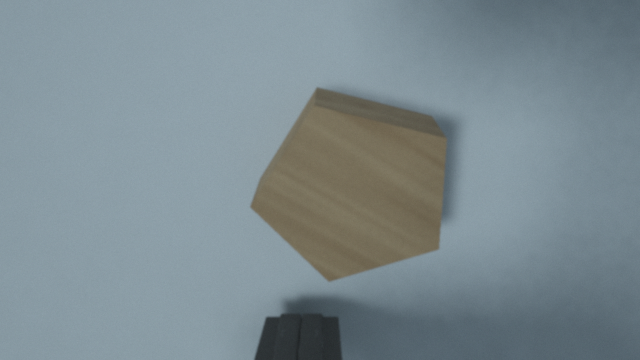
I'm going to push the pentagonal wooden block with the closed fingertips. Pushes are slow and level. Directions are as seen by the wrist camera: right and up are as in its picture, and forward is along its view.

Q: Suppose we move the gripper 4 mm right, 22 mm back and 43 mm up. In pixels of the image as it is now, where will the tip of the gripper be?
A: (320, 184)

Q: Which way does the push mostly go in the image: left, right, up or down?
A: up

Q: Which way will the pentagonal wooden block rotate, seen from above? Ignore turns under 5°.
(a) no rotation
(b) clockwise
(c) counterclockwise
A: b

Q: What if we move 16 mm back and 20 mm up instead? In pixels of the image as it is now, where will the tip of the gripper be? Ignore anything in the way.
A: (301, 283)
